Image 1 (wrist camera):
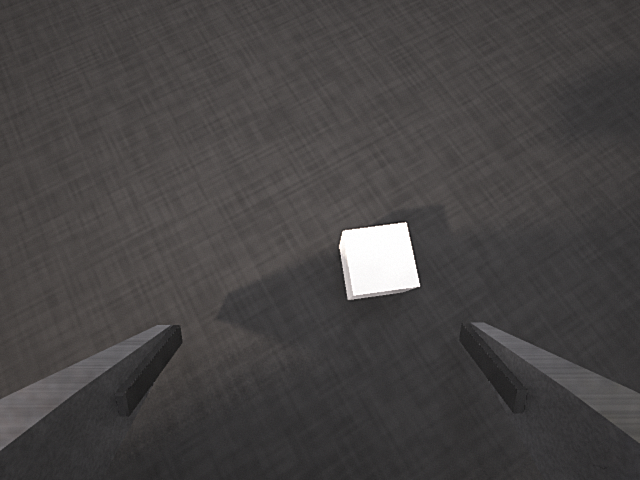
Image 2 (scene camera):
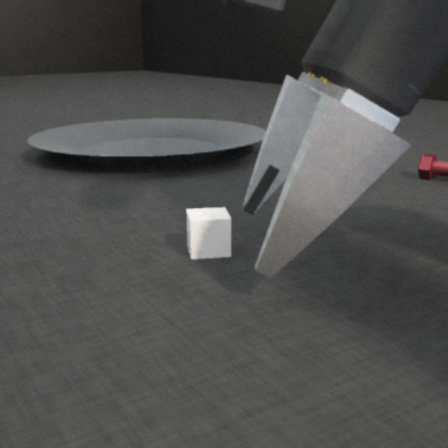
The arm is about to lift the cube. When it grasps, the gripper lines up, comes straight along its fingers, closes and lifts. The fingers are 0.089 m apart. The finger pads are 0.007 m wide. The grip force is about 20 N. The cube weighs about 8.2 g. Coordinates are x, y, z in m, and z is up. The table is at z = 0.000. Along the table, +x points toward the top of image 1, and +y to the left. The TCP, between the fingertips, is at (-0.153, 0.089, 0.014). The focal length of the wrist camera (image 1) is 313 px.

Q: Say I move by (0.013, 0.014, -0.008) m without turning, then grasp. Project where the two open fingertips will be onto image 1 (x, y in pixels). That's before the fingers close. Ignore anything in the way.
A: (157, 293) and (407, 292)

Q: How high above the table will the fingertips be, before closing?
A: 0.006 m

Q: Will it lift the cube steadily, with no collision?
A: No

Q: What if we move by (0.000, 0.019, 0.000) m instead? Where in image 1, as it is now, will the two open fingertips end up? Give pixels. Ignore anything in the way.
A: (124, 333) and (401, 331)
